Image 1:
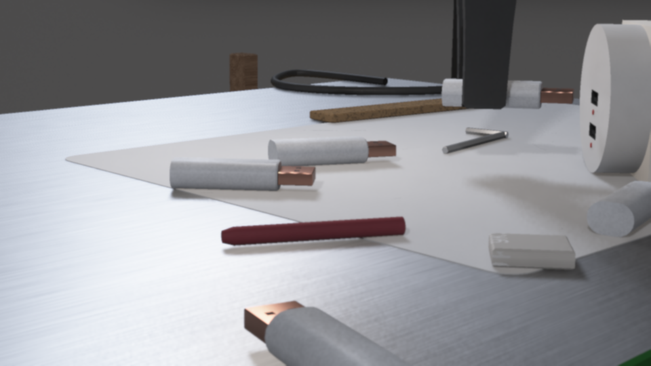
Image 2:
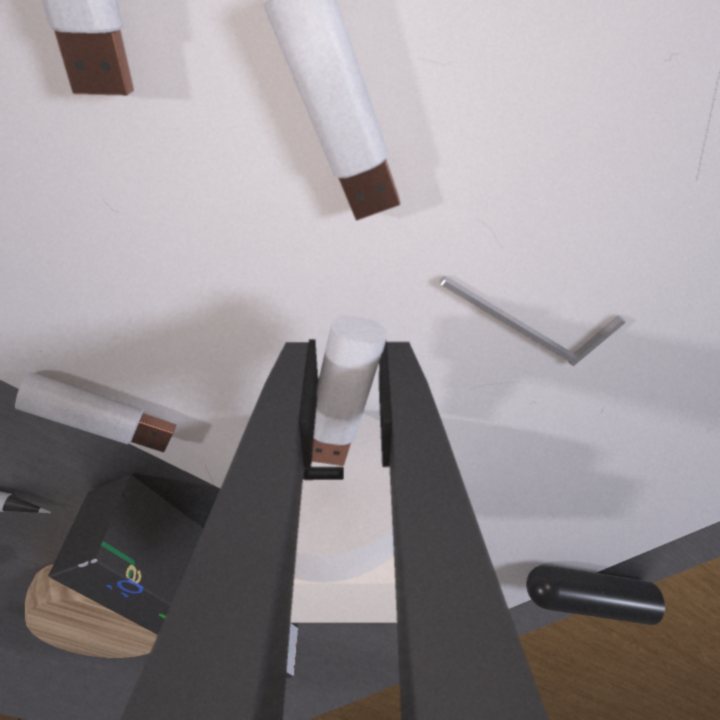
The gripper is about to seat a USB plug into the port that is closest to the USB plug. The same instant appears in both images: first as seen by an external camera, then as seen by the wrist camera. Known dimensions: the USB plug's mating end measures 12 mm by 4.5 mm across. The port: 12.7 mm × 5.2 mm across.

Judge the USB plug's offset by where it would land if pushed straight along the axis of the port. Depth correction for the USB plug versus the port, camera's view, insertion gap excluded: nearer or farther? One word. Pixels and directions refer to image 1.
nearer
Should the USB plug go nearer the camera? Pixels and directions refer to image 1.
Yes
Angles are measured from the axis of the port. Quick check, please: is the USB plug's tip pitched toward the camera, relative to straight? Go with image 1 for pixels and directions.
Yes
